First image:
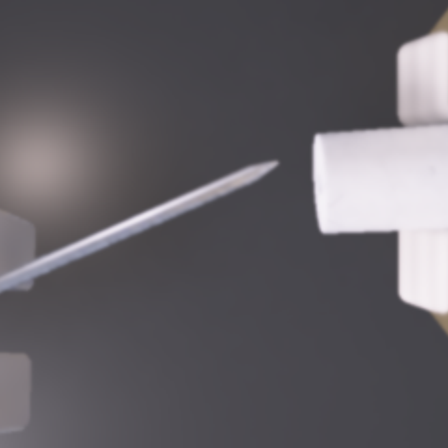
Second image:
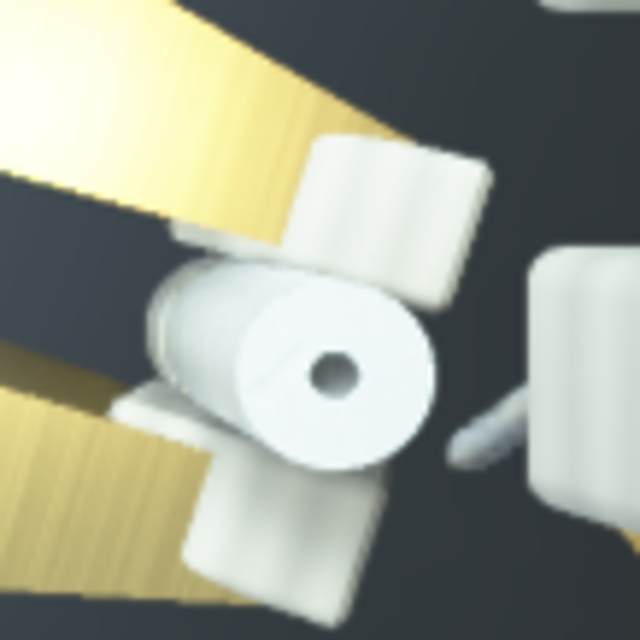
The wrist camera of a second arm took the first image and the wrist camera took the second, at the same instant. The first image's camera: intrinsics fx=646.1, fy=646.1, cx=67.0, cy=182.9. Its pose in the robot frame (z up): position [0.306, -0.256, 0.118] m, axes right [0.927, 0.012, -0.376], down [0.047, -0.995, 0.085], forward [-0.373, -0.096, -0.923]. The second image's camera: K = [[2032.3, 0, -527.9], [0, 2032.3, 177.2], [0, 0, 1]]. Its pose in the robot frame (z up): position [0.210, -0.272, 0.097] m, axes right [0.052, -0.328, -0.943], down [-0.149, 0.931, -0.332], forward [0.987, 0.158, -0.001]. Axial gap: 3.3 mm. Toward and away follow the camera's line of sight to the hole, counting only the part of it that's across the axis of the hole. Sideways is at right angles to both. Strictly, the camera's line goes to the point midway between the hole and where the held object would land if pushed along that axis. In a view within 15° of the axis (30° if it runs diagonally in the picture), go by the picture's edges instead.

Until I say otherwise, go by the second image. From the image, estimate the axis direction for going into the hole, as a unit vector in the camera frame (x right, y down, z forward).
[0.13, -0.02, 0.99]
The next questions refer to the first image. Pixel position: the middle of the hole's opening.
(320, 183)
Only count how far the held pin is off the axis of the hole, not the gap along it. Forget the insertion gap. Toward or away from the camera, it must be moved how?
Toward the camera
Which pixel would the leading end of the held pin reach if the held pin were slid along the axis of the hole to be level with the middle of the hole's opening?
(313, 159)
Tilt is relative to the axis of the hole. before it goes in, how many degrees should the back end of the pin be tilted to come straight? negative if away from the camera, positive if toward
-6°
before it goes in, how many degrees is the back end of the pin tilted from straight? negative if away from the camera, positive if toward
+6°
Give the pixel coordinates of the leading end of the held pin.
(278, 161)
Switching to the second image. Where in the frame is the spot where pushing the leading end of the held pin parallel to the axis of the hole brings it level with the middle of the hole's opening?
(428, 452)
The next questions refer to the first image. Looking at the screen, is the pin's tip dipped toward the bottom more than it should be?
No
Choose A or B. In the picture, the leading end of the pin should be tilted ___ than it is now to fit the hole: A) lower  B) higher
A
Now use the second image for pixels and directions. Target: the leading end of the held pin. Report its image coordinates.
(452, 463)
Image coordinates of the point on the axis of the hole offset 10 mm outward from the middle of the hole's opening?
(402, 402)
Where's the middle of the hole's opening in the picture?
(334, 375)
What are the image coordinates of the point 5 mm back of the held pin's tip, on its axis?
(488, 438)
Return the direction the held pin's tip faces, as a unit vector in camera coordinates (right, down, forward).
[0.13, 0.35, 0.93]
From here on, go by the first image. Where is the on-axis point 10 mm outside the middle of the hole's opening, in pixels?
(208, 189)
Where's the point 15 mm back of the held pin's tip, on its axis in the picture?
(141, 221)
